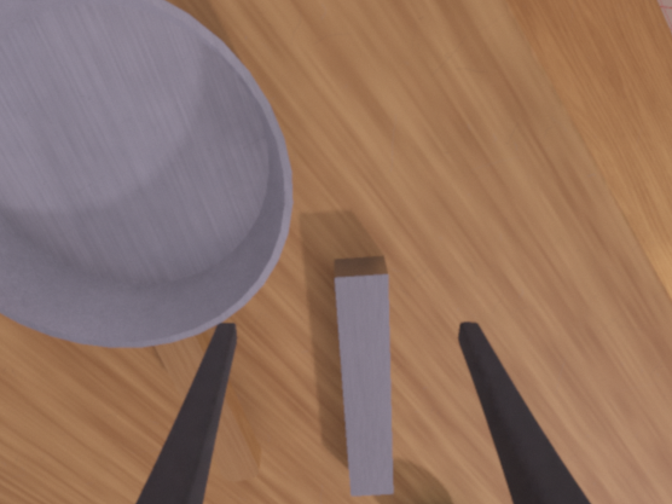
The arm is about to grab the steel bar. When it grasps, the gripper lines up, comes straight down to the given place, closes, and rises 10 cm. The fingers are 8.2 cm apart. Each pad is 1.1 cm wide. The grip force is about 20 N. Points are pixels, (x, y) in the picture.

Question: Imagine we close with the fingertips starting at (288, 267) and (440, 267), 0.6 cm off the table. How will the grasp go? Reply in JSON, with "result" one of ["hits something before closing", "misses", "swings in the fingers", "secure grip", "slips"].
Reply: {"result": "swings in the fingers"}
